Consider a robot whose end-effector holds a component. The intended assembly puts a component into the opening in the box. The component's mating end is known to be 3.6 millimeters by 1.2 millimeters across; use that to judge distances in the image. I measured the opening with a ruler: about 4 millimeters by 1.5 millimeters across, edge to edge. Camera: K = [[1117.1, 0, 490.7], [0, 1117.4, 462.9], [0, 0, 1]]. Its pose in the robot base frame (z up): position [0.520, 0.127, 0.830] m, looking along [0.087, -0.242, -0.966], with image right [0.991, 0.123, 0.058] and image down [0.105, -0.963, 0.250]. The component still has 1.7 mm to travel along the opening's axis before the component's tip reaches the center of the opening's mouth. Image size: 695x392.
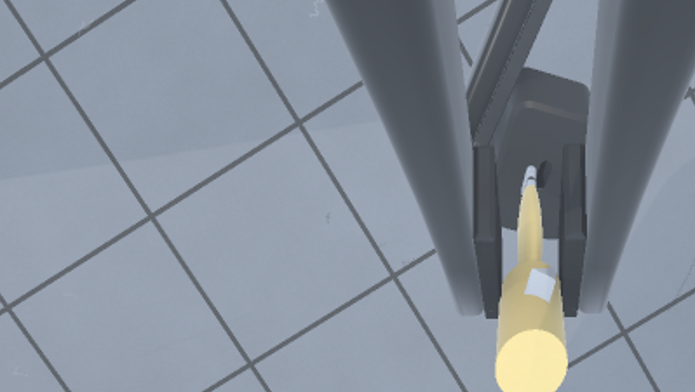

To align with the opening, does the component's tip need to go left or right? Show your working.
Tip at [528, 177], opening at [543, 175]
Gap along the axis ≈ 1.7 mm
Pushed straight in, it lands at [528, 173]
Its miss has a component of 14.6 px left
Scale that way ≈ 7.37 px/mm
Offset = 14.6 / 7.37 = 2.0 mm
Answer: right
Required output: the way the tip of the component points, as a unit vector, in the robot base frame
[0.03, 0.40, -0.92]
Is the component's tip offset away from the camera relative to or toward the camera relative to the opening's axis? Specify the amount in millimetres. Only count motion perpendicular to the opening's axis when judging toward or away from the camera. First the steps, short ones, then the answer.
Tip at [528, 177], opening at [543, 175]
Gap along the axis ≈ 1.7 mm
Pushed straight in, it lands at [528, 173]
Its miss has a component of 3.8 px toward the camera
Scale that way ≈ 7.08 px/mm
Offset = 3.8 / 7.08 = 0.5 mm
Answer: 0.5 mm toward
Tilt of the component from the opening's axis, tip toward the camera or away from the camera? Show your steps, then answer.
Tip at [528, 177]
30 mm back along its center line: [530, 285]
If it were straight, that would be at [538, 276]
The difference has a component of 8.3 px away from the camera
At about 8.03 px/mm, that's 8.3 / 8.03 = 1.0 mm
Its back end leans asin(1.0 / 30) = 2° that way, so its tip points toward the camera
Answer: toward
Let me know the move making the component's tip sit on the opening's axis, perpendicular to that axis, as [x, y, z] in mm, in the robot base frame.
[2.1, 0.0, 0.0]
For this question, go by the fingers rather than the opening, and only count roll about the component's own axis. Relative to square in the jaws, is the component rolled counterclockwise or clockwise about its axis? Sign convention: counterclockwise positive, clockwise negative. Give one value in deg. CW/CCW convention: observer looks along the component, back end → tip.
-16
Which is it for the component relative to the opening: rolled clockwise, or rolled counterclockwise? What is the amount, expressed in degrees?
3° counterclockwise
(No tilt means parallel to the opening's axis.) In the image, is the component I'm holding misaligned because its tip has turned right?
Yes
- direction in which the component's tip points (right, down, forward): [0.02, -0.61, 0.79]
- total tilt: 3°
